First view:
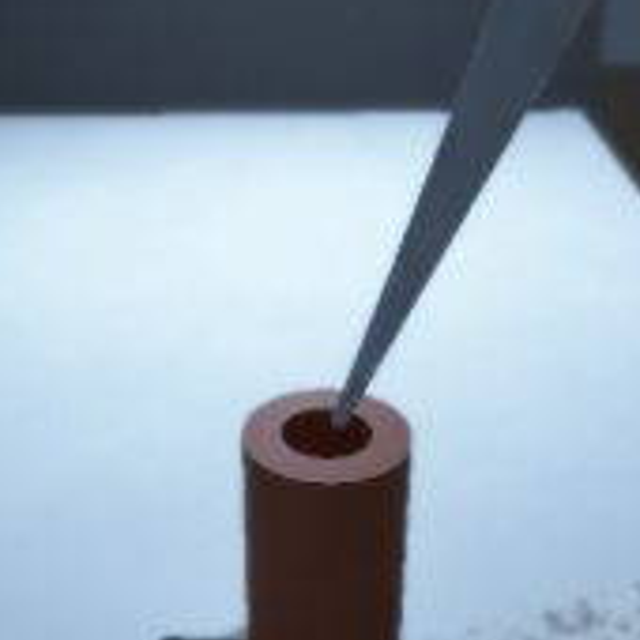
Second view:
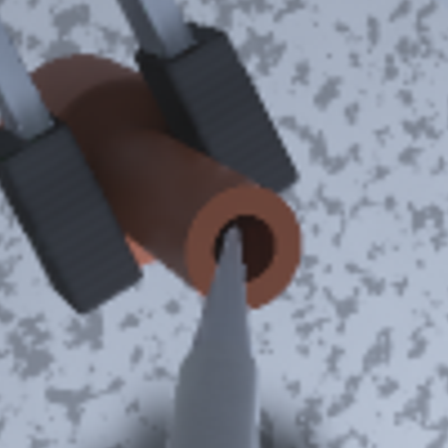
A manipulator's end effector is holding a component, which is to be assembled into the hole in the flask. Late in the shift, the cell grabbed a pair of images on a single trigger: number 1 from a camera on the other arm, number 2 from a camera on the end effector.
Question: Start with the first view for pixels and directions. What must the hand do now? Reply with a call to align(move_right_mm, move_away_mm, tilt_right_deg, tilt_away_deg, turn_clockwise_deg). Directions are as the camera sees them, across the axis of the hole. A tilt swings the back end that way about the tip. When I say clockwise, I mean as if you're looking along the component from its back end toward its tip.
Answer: align(-0.8, 3.1, -19, 6, 0)
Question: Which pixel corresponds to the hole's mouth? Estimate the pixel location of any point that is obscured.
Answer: [326, 432]
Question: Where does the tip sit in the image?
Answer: [338, 421]
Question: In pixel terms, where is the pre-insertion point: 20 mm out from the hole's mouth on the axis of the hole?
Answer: [330, 181]
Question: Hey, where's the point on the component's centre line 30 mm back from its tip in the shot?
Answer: [525, 33]
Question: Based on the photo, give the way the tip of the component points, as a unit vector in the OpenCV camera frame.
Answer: [-0.30, 0.77, 0.56]
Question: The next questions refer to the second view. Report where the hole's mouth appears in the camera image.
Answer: [244, 248]
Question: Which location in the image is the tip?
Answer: [233, 232]
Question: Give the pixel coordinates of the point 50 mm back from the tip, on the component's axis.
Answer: [213, 428]
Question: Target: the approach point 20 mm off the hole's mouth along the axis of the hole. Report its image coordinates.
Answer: [312, 293]
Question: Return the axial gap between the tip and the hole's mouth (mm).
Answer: 3.0 mm
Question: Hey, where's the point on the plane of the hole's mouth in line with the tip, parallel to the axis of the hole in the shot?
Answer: [224, 227]
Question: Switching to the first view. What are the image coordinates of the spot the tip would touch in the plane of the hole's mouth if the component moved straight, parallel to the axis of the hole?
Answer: [337, 456]
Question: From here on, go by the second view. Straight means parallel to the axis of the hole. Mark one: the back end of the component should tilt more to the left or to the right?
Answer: right
